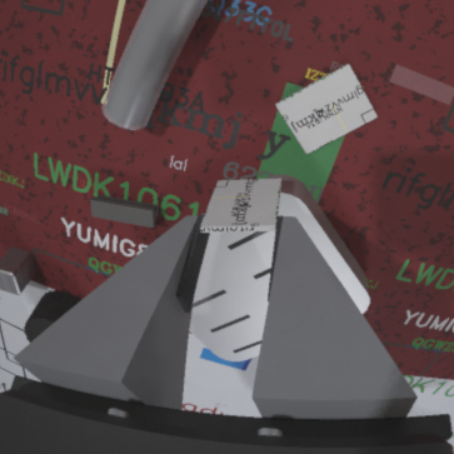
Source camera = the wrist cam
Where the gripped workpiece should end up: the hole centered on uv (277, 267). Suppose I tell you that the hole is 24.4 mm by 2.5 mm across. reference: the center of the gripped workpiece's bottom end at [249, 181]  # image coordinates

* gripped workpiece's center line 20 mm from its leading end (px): [242, 209]
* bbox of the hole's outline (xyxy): [252, 253, 302, 279]
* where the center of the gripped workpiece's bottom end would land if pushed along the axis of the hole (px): [250, 180]
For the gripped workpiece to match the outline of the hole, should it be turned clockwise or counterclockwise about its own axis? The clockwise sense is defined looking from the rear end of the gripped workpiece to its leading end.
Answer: counterclockwise
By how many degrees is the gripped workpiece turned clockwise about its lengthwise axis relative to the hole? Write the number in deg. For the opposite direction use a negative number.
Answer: 29
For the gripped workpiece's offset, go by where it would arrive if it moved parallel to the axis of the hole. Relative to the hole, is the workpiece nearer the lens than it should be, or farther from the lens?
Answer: Nearer
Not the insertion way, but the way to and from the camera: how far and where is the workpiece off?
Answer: 40 mm too close to the camera
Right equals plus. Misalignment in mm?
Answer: -16 mm
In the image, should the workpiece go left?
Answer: No
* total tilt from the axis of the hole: 0°
